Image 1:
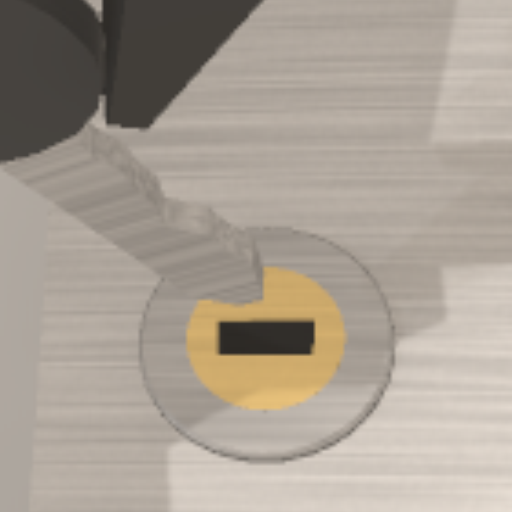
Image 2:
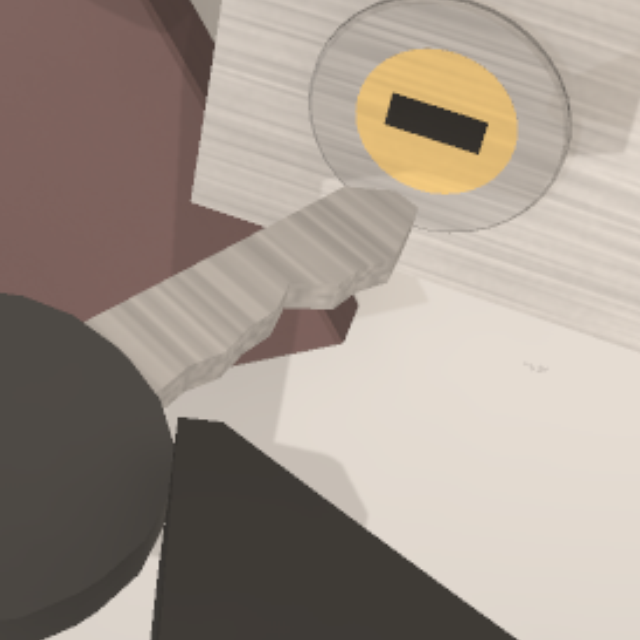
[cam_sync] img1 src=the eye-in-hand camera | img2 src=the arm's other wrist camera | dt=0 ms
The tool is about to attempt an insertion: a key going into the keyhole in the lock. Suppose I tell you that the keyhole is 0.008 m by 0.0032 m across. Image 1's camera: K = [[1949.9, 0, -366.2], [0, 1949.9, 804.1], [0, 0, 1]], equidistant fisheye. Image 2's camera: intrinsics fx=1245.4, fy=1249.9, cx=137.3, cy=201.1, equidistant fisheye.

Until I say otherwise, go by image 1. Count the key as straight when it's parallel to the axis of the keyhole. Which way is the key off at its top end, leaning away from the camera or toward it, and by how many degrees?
Away from the camera, 5°

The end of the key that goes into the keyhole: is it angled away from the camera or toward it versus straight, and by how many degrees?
Toward the camera, 5°

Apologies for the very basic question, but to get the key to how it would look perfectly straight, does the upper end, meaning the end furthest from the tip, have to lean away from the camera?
No

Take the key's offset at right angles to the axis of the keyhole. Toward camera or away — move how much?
1.3 mm away from the camera.

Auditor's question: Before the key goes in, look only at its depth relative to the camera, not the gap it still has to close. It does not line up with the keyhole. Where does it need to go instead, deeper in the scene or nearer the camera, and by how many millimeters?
Deeper in the scene, 1.3 mm

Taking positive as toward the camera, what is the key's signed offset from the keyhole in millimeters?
+1.3 mm

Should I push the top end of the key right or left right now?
Right

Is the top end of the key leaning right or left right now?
Left

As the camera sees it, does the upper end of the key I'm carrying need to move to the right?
Yes
